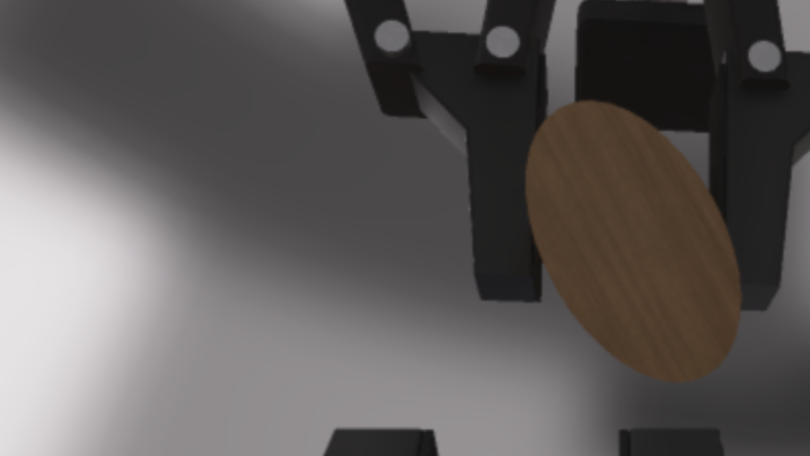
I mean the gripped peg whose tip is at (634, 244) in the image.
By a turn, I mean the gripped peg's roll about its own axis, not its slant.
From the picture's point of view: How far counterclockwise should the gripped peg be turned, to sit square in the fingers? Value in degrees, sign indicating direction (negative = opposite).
-32
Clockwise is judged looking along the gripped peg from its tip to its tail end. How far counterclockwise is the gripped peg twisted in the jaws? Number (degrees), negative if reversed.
+32
